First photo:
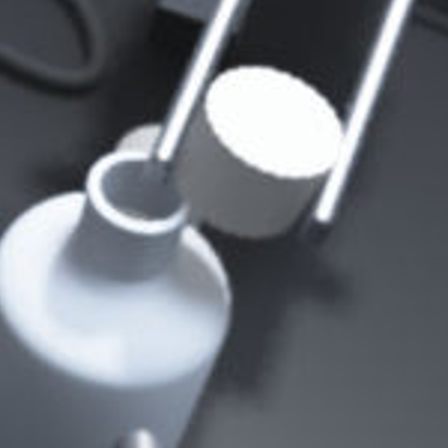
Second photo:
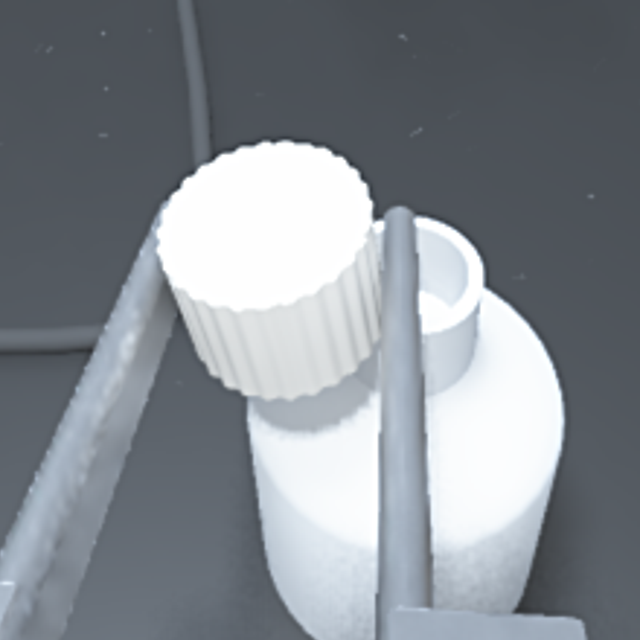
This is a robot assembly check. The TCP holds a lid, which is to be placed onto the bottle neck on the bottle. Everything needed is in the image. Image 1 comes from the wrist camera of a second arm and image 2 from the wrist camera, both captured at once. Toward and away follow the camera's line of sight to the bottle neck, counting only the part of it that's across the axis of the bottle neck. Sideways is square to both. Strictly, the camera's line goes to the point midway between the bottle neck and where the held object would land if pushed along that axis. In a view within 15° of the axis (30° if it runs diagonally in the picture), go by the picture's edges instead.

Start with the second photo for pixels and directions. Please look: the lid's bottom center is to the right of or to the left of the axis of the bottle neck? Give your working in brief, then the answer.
Bottom at [289, 310], bottle neck at [410, 270]
Gap along the axis ≈ 1.9 mm
Pushed straight on, it lands at [289, 318]
Its miss has a component of 120.9 px left
Scale that way ≈ 6.83 px/mm
Offset = 120.9 / 6.83 = 17.7 mm
Final answer: Left
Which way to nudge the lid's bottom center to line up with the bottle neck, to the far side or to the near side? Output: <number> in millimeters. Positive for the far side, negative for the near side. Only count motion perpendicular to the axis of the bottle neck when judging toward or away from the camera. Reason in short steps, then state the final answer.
The second photo: bottom at [289, 310], bottle neck at [410, 270]
The first photo: bottom at [237, 183], bottle neck at [141, 189]
Let g be the gap along the axis, d the offset away from the second photo's camera, and s the offset to the right in the second photo
s ≈ -17.7 mm
In the second photo it looks -6.9 mm out along the axis: 0.63 g + 0.77 d + 0.08 s = -6.9
In the first photo it looks 6.9 mm out along the axis: 0.69 g - 0.72 d + 0.04 s = 6.9
Solving: g = 1.9 mm, d = -8.7 mm
Final answer: +8.7
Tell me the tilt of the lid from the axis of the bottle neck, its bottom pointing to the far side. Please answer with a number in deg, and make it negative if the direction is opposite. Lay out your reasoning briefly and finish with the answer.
Bottom at [289, 310]
10 mm back along its center line: [276, 266]
If it were straight, that would be at [285, 265]
The difference has a component of 0.6 px to the near side
At about 5.88 px/mm, that's 0.6 / 5.88 = 0.1 mm
Its rear end leans asin(0.1 / 10) = 1° that way, so its bottom points to the far side
Final answer: +1
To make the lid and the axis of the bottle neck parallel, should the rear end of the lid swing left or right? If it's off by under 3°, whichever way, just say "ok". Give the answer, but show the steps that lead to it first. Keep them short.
Bottom at [289, 310]
10 mm back along its center line: [276, 266]
If it were straight, that would be at [285, 265]
The difference has a component of 9.0 px left
At about 7.38 px/mm, that's 9.0 / 7.38 = 1.2 mm
Its rear end leans asin(1.2 / 10) = 7° that way, so its bottom points right
Final answer: Right
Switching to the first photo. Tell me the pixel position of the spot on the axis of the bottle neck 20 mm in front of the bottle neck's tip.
[163, 121]
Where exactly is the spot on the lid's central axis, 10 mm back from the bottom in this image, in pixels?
[255, 152]
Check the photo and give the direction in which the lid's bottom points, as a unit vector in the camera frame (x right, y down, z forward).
[-0.22, 0.61, 0.76]
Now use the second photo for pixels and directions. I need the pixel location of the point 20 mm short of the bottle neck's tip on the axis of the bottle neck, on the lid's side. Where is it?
[415, 176]
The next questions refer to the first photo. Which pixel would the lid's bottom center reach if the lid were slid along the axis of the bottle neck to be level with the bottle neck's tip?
[234, 189]
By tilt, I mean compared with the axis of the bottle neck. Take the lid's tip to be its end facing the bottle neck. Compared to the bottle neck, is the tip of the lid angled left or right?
Left.
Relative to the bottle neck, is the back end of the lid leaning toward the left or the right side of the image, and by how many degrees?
Toward the right side, 7 degrees
